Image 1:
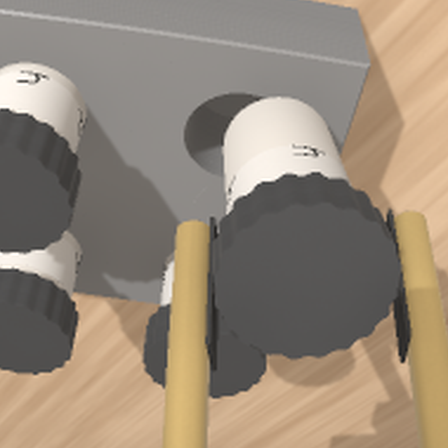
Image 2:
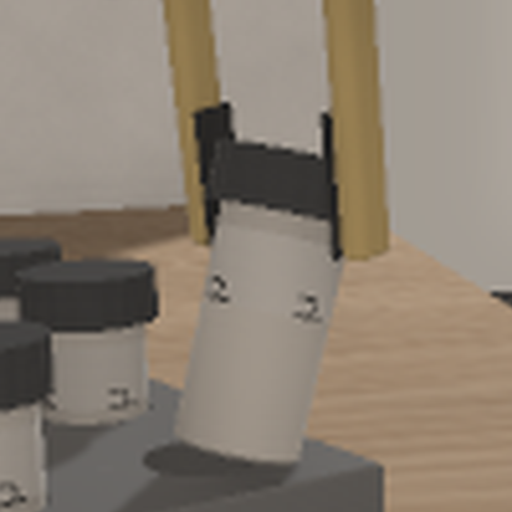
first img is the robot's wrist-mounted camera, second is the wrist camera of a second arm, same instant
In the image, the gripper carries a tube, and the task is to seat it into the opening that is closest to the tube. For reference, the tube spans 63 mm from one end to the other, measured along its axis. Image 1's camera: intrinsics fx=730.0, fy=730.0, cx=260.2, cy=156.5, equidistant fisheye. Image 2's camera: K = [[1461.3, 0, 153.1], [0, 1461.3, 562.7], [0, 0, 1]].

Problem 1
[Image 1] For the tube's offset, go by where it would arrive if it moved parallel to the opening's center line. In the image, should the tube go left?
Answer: Yes
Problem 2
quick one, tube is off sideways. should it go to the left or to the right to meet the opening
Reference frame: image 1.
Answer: to the left
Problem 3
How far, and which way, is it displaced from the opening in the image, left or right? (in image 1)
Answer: 10 mm right
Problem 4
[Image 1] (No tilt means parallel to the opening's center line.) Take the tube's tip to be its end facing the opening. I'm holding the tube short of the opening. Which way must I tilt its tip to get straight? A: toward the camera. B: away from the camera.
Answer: A
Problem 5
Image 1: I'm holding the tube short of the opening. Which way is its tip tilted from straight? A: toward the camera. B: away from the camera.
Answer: B
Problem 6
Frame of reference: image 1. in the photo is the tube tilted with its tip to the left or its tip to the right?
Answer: left
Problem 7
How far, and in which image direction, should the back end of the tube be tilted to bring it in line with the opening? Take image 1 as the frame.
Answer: 4° to the left
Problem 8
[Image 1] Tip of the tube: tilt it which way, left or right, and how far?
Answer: 4° to the right
